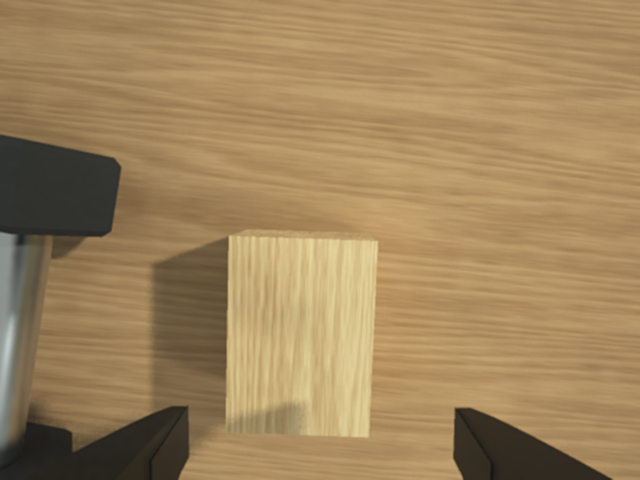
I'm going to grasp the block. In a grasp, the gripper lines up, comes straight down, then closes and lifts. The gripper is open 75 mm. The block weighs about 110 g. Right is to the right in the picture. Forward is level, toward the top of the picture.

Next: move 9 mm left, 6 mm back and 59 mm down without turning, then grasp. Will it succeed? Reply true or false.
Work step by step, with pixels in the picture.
Open fingertips: [209, 371] and [389, 372]
Their height above the table: 27 mm
Way in: clear.
The fingers overlap it by 15 mm from their tips.
Width at the pads: 55 mm
Once gripped, the pads press on it head-on.
Weight: about 110 g
Center of mass: [302, 323], 19 mm horizontally from the middle of where it's gripped
The pads can hold that.
Answer: true

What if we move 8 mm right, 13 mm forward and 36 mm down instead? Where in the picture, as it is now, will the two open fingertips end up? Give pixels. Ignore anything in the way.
[239, 346] and [446, 347]

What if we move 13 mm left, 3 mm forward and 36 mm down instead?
[182, 372] and [387, 374]

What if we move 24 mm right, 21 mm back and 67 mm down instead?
[289, 398] and [460, 399]

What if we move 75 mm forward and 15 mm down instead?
[197, 166] and [445, 167]

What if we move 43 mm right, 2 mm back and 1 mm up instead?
[341, 440] and [608, 442]

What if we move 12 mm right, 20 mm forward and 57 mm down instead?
[259, 312] and [441, 313]

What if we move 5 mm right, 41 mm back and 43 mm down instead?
[237, 475] and [430, 477]
